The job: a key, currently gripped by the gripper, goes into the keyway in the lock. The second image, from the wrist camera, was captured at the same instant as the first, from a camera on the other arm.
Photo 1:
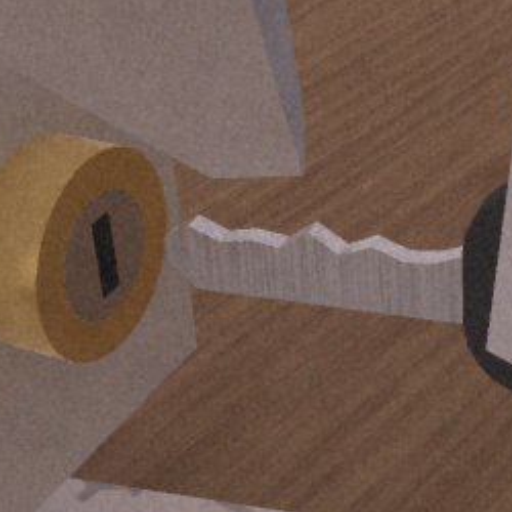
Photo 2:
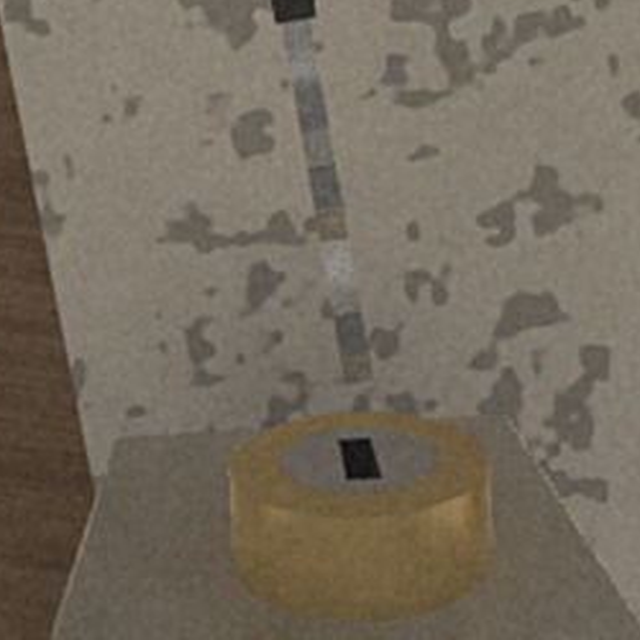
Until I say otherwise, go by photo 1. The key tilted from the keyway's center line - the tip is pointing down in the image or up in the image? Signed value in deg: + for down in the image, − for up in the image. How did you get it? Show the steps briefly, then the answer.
Tip at (170, 243)
30 mm back along its center line: (447, 278)
If it were straight, that would be at (432, 303)
The difference has a component of 27.9 px up in the image
At about 10.1 px/mm, that's 27.9 / 10.1 = 2.8 mm
Its tail end leans asin(2.8 / 30) = 5° that way, so its tip points down in the image
Answer: 5
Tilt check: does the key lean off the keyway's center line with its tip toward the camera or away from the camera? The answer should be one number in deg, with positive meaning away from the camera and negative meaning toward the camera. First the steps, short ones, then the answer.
Tip at (170, 243)
30 mm back along its center line: (447, 278)
If it were straight, that would be at (432, 303)
The difference has a component of 11.7 px away from the camera
At about 3.61 px/mm, that's 11.7 / 3.61 = 3.2 mm
Its tail end leans asin(3.2 / 30) = 6° that way, so its tip points toward the camera
Answer: -6
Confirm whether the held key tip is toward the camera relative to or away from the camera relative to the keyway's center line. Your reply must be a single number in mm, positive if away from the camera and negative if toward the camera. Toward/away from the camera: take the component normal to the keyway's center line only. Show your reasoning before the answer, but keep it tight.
Photo 1: tip at (170, 243), keyway at (105, 255)
Photo 2: tip at (358, 377), keyway at (359, 458)
Let g be the gap along the axis, d the offset away from photo 1's camera, and s the offset downward in photo 1
s ≈ -2.7 mm
In photo 1 it looks 6.1 mm out along the axis: 0.84 g + 0.54 d = 6.1
In photo 2 it looks 0.2 mm across the axis (right is positive): -0.85 d + 0.53 s = 0.2
Solving: g = 8.5 mm, d = -1.9 mm
Answer: -1.9
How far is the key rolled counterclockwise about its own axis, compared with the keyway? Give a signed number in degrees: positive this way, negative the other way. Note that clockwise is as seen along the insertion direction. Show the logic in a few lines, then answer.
Across its tip, its midline runs from (169, 232) to (171, 254)
Matched to the keyway, that would run from (168, 232) to (171, 254)
So it's rolled about 2° clockwise
Answer: -2
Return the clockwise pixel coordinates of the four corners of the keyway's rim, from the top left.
(90, 224), (107, 210), (119, 284), (103, 299)
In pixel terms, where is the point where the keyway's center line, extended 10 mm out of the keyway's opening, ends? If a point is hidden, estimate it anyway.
(185, 273)
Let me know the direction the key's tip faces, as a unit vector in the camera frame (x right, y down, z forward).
[-0.97, -0.12, 0.22]
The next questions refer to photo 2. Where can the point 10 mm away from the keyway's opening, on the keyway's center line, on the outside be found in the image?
(355, 349)
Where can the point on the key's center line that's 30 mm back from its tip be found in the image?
(299, 43)
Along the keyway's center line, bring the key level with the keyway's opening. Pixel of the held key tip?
(361, 473)
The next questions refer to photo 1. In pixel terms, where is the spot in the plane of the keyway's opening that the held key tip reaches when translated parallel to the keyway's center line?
(101, 227)
